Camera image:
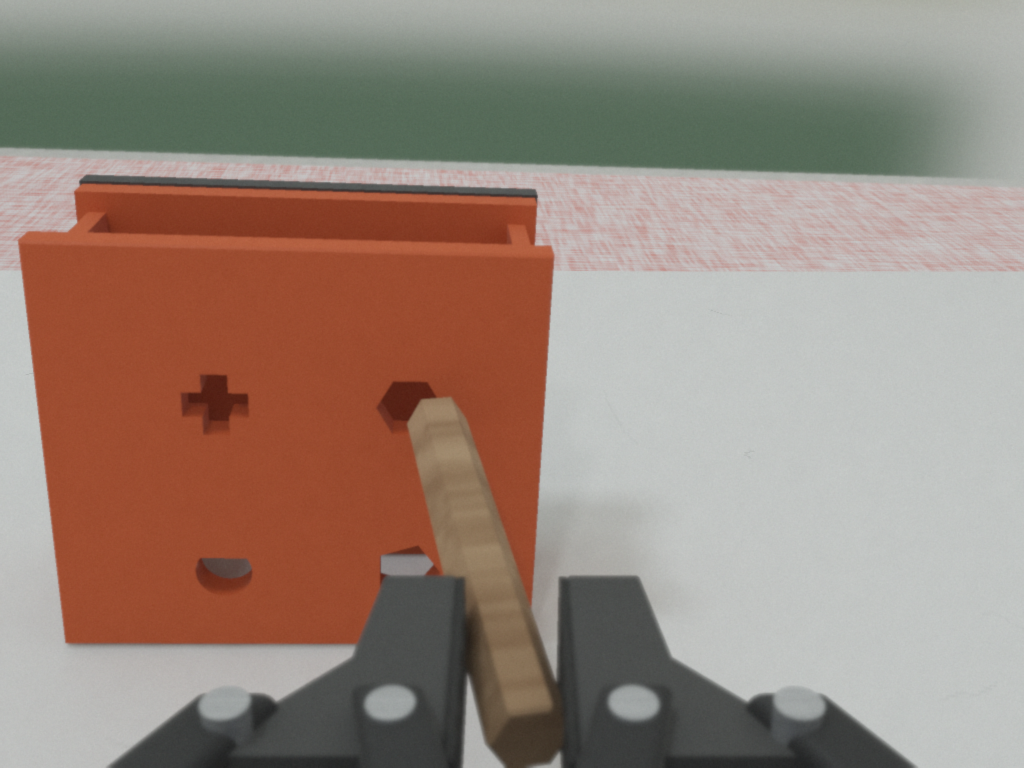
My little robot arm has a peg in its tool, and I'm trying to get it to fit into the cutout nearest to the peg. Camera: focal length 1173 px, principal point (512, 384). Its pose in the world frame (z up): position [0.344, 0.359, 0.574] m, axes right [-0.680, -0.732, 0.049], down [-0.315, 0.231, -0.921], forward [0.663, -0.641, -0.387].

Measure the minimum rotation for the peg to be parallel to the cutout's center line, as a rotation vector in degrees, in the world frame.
[2, 2, -7]
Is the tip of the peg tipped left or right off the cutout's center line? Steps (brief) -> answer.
Tip at (436, 420)
50 mm back along its center line: (494, 618)
If it were straight, that would be at (440, 603)
The difference has a component of 54.6 px right
At about 8.71 px/mm, that's 54.6 / 8.71 = 6.3 mm
Its rear end leans asin(6.3 / 50) = 7° that way, so its tip points left
So: left
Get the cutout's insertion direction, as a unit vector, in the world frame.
[0.78, -0.63, 0.00]
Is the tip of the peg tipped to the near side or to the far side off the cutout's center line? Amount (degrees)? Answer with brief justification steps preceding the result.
Tip at (436, 420)
50 mm back along its center line: (494, 618)
If it were straight, that would be at (440, 603)
The difference has a component of 17.6 px to the far side
At about 7.37 px/mm, that's 17.6 / 7.37 = 2.4 mm
Its rear end leans asin(2.4 / 50) = 3° that way, so its tip points to the near side
So: 3° to the near side
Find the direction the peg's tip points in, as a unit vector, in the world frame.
[0.85, -0.53, 0.05]
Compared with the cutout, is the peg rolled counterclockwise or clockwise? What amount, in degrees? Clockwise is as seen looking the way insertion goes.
3° counterclockwise
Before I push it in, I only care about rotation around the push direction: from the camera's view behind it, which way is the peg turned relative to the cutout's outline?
Counterclockwise
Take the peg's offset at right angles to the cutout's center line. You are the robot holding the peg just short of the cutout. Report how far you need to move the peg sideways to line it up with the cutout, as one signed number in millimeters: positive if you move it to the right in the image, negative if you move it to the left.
-4.1 mm
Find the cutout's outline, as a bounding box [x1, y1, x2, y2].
[378, 381, 441, 435]
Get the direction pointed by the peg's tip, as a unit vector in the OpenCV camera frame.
[-0.19, -0.43, 0.88]
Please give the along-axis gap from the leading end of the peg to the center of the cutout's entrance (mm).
4.4
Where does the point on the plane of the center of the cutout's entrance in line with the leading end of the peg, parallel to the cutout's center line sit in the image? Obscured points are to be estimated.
(436, 408)
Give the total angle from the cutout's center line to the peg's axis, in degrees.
8
